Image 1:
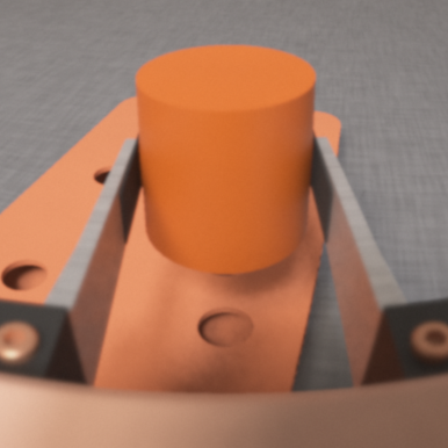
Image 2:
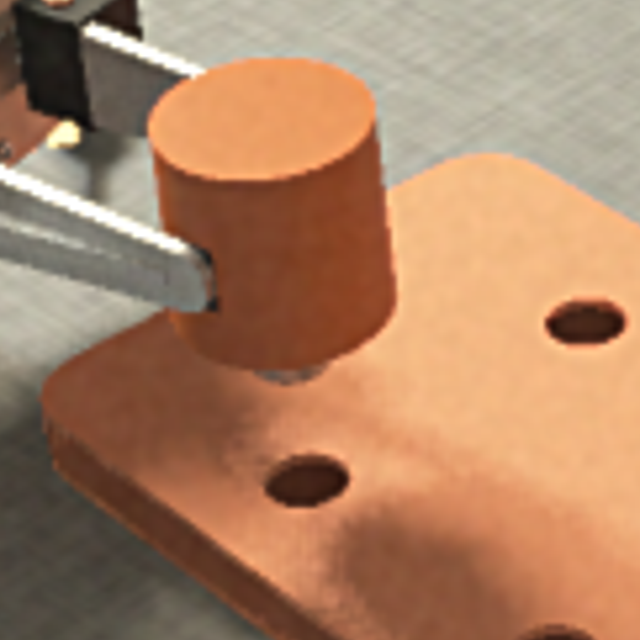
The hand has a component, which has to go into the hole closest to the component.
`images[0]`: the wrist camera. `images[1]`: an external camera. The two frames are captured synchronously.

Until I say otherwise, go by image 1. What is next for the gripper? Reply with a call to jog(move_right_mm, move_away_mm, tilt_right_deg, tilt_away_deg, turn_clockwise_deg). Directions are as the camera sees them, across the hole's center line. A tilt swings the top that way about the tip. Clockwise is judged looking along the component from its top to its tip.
jog(0.0, -0.1, 0, 0, 0)
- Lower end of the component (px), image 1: (226, 257)
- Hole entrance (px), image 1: (225, 326)
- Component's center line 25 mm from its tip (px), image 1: (226, 177)
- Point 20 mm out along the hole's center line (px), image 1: (225, 278)
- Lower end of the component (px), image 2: (292, 359)
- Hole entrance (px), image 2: (306, 480)
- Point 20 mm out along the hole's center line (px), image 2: (296, 393)
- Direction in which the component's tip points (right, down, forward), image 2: [0.07, 0.81, 0.59]
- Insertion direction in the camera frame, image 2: [0.07, 0.81, 0.59]
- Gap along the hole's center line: 2.8 cm
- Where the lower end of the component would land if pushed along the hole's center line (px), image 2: (307, 480)
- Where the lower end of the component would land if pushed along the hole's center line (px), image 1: (225, 326)
